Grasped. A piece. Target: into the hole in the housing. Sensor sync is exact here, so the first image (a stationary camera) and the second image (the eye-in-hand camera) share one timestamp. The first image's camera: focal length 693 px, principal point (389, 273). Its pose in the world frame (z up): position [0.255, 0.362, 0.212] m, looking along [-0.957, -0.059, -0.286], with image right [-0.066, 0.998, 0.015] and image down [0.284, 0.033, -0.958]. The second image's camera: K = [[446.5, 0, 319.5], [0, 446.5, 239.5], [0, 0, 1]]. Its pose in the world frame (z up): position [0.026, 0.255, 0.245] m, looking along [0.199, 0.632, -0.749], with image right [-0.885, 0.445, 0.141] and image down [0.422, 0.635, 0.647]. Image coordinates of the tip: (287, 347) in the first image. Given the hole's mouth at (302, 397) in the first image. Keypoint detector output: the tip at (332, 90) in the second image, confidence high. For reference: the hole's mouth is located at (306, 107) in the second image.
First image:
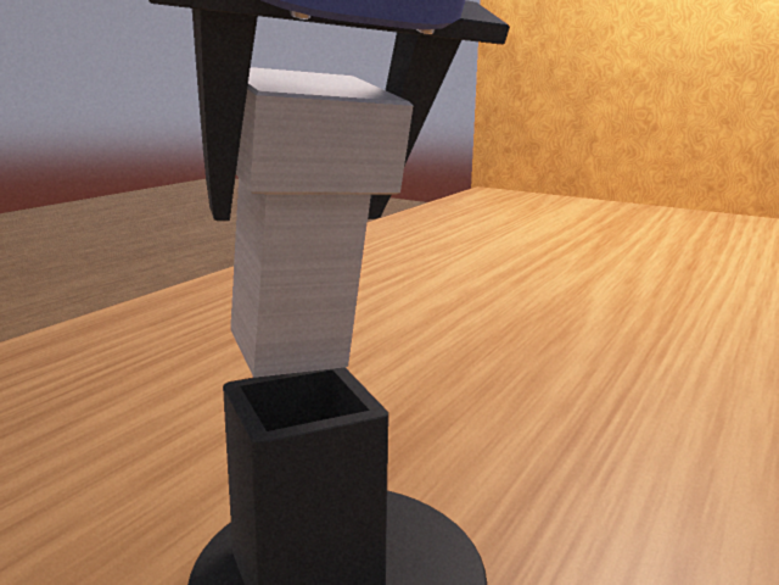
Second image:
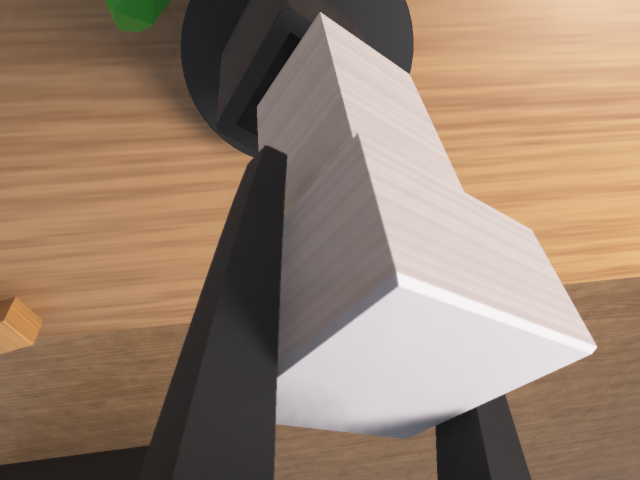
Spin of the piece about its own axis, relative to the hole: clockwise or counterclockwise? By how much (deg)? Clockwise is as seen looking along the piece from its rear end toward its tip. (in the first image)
0 deg
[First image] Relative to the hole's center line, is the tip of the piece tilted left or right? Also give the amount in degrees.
left, 6 deg
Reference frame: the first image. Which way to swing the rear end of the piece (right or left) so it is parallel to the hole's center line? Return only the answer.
left
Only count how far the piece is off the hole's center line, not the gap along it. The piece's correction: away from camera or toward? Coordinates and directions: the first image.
Toward the camera.
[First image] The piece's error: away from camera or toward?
Away from the camera.
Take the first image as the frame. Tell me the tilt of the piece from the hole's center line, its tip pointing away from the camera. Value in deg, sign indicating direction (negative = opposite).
7
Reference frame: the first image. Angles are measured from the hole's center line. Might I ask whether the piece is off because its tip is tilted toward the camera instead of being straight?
No
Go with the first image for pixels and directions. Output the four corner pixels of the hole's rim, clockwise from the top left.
(239, 385), (332, 369), (370, 410), (266, 431)
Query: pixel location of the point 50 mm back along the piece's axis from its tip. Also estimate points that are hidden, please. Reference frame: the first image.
(300, 213)
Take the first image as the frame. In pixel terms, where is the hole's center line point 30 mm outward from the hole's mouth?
(300, 315)
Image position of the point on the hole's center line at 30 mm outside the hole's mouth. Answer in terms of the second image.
(319, 152)
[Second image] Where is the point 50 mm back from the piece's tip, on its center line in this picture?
(361, 209)
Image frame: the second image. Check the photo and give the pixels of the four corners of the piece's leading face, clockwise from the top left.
(319, 11), (409, 74), (342, 151), (256, 106)
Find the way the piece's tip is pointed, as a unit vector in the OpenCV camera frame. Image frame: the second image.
[-0.11, -0.76, 0.64]
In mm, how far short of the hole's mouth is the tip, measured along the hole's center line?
13.7 mm
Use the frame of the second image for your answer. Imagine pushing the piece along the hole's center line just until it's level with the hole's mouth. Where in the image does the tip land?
(325, 73)
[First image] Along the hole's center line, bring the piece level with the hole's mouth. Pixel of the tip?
(288, 383)
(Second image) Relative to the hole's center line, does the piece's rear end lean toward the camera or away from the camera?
away
